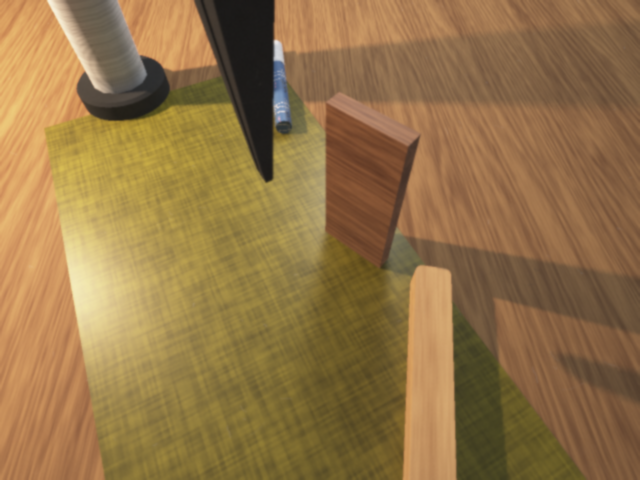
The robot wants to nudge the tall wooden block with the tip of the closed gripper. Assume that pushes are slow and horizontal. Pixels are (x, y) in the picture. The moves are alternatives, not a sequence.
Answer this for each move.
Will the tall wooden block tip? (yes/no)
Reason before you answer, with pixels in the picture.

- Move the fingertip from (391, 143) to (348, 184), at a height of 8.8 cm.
Center of mass: (362, 193)
The push is 8.8 cm up, and the edge of the base is 0.6 cm past the center of mass.
Tipping takes table friction over about 0.1, and most tables have more.
Answer: yes

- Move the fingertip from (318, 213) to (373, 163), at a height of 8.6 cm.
Center of mass: (362, 193)
The push is 8.6 cm up, and the edge of the base is 0.6 cm past the center of mass.
Tipping takes table friction over about 0.1, and most tables have more.
Answer: yes
